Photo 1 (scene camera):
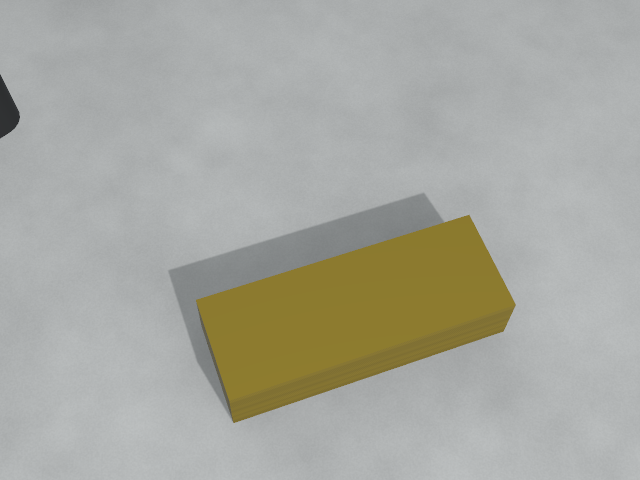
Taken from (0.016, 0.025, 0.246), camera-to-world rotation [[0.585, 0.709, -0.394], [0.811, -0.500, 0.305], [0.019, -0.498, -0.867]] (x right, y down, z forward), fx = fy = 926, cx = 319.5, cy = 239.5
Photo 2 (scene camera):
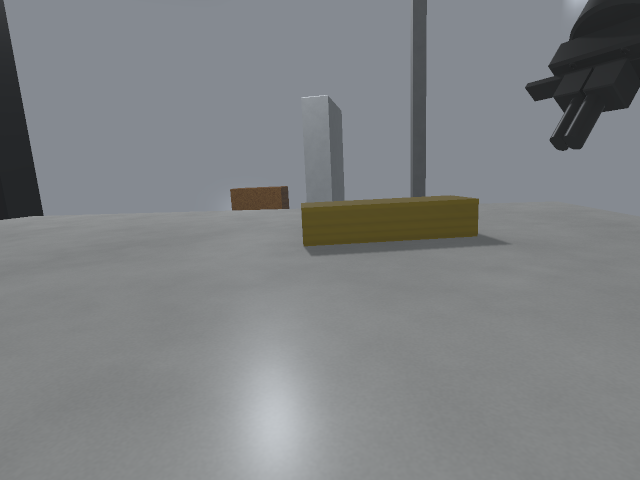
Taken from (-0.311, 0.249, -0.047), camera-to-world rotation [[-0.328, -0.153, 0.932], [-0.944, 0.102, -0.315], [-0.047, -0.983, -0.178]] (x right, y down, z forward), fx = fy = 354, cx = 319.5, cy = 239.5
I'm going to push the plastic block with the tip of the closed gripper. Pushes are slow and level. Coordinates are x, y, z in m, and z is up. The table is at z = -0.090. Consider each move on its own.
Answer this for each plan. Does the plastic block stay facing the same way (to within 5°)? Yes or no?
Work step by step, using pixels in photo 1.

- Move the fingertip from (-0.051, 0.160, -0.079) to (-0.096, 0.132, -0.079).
Center of mass: (354, 316)
Path: (489, 364) to (358, 314)
Looking along the push, its line passes 0.001 m right of the center of mass.
The fingertip meets that side 47° from head-on, so it slides along it, and the force ends up right of the center of mass.
That turns it counterclockwise.
Answer: No

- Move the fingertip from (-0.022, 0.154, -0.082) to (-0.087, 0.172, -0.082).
Center of mass: (354, 316)
Path: (528, 439) to (452, 283)
Looking along the push, its line passes 0.043 m right of the center of mass.
Pushing on the right turns it counterclockwise.
Answer: No

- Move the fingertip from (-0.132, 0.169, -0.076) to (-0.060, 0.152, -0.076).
Center of mass: (354, 316)
Path: (378, 201) to (459, 355)
Looking along the push, its line passes 0.030 m left of the center of mass.
Pushing on the left turns it clockwise.
Answer: No

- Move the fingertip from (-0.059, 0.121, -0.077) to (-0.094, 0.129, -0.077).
Center of mass: (354, 316)
Path: (396, 405) to (357, 322)
The line of the push goes through the center of mass.
That leaves almost no lever to turn it.
Answer: Yes

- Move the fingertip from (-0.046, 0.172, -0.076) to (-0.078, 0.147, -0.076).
Center of mass: (354, 316)
Path: (524, 355) to (420, 327)
Looking along the push, its line passes 0.002 m right of the center of mass.
The fingertip meets that side 54° from head-on, so it slides along it, and the force ends up right of the center of mass.
That turns it counterclockwise.
Answer: No
